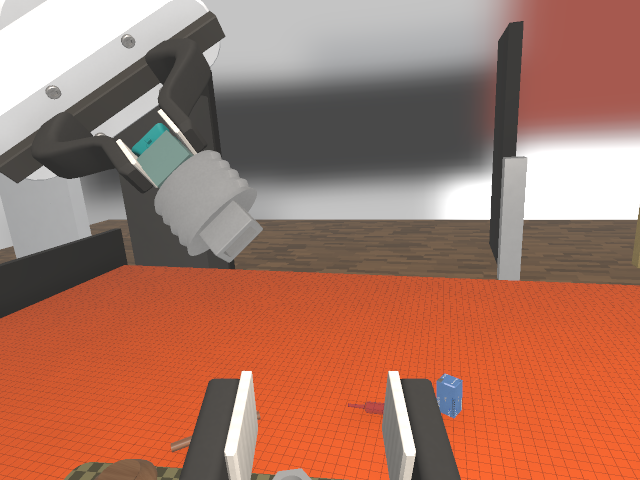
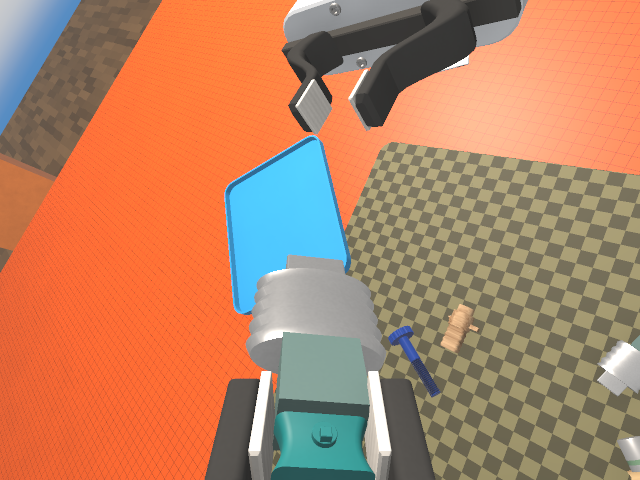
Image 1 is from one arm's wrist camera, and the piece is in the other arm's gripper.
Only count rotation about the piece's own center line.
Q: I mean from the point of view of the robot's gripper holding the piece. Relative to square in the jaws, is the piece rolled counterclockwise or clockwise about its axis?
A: Clockwise
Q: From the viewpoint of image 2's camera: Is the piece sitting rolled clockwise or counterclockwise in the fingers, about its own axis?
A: Clockwise
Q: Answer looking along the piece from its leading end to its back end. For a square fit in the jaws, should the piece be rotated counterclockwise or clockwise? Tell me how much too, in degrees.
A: Clockwise, 8°
